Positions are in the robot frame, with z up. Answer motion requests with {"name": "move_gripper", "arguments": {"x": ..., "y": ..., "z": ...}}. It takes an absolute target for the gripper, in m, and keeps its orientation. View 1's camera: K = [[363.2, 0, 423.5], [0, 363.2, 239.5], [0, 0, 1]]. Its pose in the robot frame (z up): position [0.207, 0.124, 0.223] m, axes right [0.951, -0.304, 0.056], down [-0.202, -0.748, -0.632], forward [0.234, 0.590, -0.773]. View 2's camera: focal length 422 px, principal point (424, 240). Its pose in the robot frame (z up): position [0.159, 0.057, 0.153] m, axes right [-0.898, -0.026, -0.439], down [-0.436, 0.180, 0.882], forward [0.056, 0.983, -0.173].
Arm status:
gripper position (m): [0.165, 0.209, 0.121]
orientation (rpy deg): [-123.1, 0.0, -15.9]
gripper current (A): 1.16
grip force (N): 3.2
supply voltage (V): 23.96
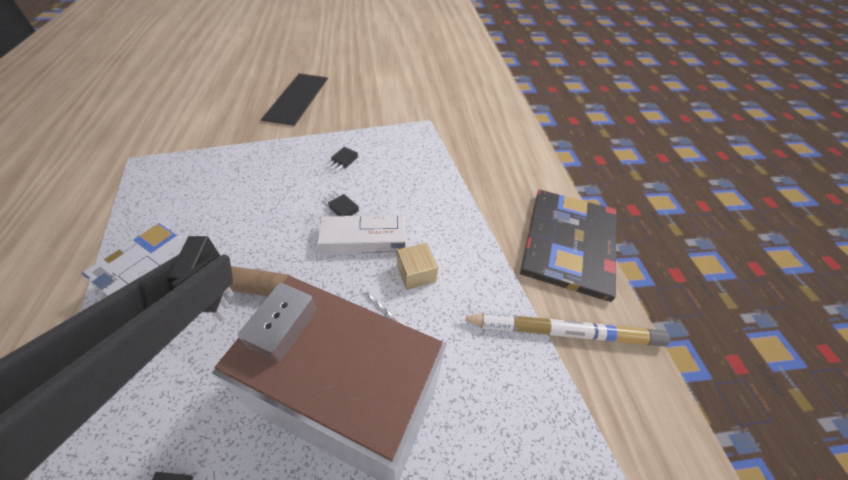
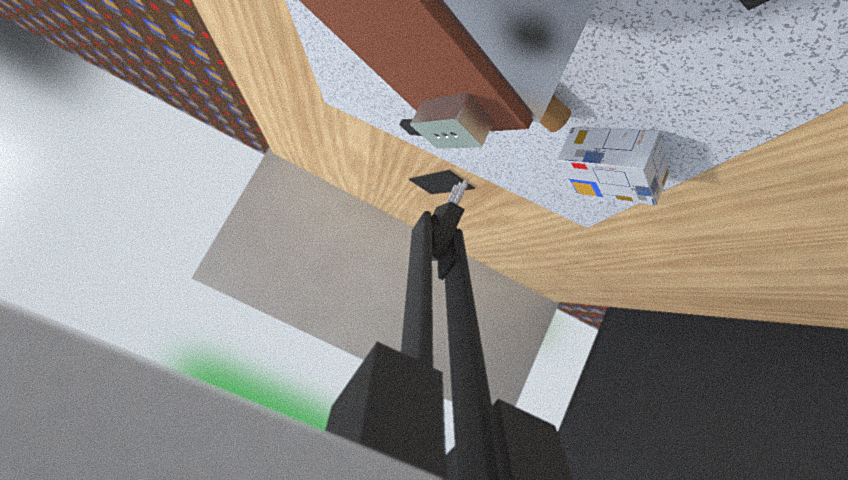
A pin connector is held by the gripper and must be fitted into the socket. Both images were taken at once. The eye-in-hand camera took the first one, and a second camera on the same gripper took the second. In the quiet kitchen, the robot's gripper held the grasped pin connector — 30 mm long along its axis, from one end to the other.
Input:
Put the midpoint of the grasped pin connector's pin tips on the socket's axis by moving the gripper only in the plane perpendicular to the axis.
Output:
{"name": "move_gripper", "arguments": {"x": 0.179, "y": 0.209, "z": 0.121}}

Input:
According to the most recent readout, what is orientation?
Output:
[-123.1, 0.0, -15.9]

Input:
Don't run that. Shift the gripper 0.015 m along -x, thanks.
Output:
{"name": "move_gripper", "arguments": {"x": 0.150, "y": 0.209, "z": 0.121}}
